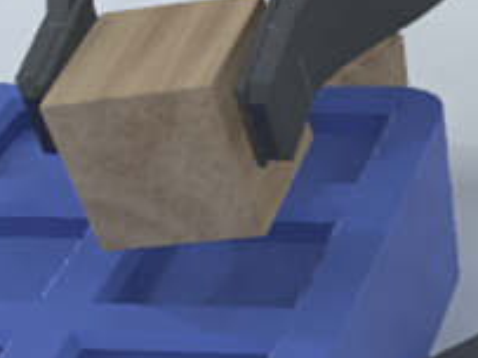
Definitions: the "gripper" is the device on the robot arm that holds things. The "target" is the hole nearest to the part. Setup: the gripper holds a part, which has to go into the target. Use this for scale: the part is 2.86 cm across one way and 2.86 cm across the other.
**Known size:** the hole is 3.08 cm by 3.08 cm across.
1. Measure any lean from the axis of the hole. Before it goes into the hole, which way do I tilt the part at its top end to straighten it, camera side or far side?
Far side
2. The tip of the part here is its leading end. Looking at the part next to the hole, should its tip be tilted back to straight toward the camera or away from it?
Its tip should be tilted back toward the camera.
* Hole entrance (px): (224, 253)
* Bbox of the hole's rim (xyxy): [106, 209, 335, 302]
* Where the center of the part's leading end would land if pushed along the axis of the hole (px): (221, 261)
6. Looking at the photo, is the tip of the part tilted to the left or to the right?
To the right.
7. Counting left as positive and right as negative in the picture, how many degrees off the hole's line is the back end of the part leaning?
10°
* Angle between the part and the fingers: 80°
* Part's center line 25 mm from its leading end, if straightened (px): (186, 51)
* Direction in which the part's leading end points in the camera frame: [0.23, 0.77, 0.60]
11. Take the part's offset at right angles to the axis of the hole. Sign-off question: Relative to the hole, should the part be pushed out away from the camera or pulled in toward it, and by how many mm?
Out away from the camera, 2.7 mm
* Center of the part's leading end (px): (209, 194)
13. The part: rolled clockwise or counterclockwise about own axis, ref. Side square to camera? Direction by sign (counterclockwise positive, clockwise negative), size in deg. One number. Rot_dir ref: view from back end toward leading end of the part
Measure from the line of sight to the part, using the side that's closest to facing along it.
-28
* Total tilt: 11°
